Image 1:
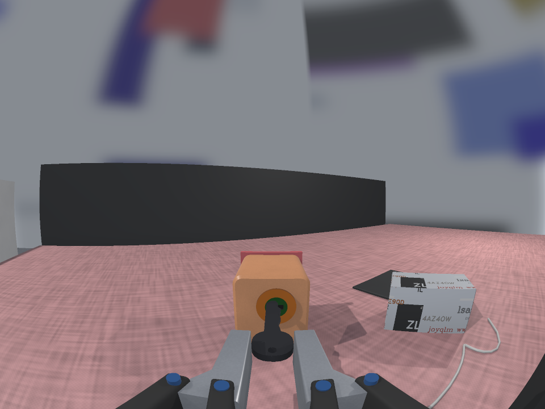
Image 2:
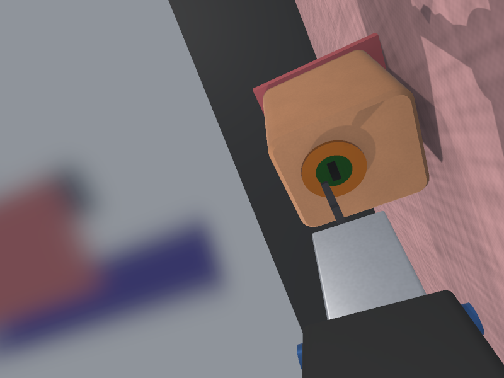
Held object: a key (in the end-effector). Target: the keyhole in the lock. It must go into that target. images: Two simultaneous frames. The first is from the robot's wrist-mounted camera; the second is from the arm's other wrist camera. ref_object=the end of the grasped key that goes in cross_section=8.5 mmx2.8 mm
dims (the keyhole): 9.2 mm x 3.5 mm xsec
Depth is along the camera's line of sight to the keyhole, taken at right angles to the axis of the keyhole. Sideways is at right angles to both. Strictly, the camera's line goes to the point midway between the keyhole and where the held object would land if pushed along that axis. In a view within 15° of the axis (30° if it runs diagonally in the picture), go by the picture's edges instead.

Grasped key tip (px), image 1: (273, 302)
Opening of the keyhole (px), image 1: (276, 307)
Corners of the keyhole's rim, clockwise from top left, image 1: (268, 305), (283, 304), (283, 309), (269, 309)
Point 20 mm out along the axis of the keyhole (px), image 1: (276, 322)
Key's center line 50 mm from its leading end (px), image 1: (272, 356)
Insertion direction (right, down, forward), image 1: [0.00, -0.01, 1.00]
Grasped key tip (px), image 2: (324, 184)
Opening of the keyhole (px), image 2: (334, 171)
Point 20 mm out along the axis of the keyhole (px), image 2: (345, 201)
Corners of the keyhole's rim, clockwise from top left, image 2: (326, 163), (334, 160), (341, 178), (333, 181)
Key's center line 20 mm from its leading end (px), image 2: (338, 216)
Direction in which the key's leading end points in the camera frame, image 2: [-0.07, -0.57, 0.82]
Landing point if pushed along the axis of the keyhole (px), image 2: (322, 179)
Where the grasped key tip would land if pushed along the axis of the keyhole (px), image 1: (273, 300)
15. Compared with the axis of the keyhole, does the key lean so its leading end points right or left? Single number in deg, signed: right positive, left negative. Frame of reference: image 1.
1
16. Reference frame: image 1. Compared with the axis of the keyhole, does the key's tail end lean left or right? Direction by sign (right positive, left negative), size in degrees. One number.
-1
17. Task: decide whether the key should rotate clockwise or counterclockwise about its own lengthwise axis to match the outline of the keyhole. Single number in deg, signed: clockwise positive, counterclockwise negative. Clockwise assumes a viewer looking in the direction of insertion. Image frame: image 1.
0
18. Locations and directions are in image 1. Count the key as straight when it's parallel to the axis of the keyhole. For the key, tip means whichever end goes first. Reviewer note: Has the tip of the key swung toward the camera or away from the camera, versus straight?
The tip has swung 3° toward the camera.
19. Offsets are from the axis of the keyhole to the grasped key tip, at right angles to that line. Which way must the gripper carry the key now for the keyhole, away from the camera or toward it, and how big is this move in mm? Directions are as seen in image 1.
Away from the camera, 5.3 mm.
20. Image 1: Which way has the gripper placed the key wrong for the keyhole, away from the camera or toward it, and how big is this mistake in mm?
Toward the camera, 5.3 mm.
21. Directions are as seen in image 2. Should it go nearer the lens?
Yes
